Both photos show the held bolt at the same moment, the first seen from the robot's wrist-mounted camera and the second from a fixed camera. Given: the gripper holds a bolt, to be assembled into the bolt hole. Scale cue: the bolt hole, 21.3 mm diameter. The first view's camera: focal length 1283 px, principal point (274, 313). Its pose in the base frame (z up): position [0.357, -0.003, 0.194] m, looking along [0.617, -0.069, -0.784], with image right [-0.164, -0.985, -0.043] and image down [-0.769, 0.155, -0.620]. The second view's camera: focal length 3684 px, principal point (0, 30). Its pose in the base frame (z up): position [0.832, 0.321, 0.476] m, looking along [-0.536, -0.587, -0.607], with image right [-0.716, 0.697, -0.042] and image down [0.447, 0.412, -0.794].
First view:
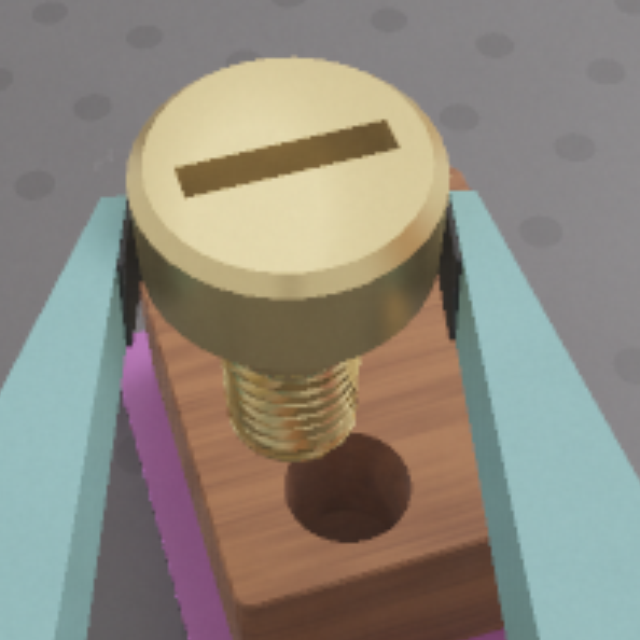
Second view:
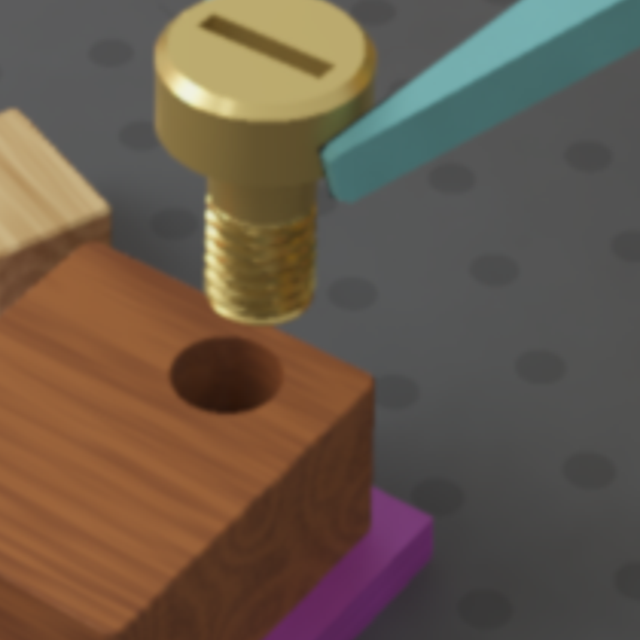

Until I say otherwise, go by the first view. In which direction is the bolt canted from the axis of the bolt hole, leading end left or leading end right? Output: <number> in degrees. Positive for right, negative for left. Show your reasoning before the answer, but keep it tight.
Leading end at (291, 408)
50 mm back along its center line: (287, 186)
If it were straight, that would be at (278, 174)
The difference has a component of 9.8 px right
At about 8.35 px/mm, that's 9.8 / 8.35 = 1.2 mm
Its upper end leans asin(1.2 / 50) = 1° that way, so its leading end points left
So: -1
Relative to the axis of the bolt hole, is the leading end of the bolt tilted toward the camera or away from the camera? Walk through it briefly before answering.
If it were straight, the bolt would be seen about 34° from end-on
It's seen about 32° from end-on
Its upper end leans 34 - 32 = 2° toward the camera, so its leading end points away from the camera
So: Away
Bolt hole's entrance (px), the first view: (347, 485)
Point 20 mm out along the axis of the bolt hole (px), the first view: (347, 419)
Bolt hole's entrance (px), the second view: (226, 374)
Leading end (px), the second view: (260, 294)
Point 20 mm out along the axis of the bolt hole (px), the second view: (225, 294)
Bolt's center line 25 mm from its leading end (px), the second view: (262, 184)
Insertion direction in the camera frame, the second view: [0.04, 0.79, 0.61]
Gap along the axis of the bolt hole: 25.2 mm
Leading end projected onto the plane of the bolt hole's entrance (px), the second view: (260, 396)
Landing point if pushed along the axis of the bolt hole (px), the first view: (296, 493)
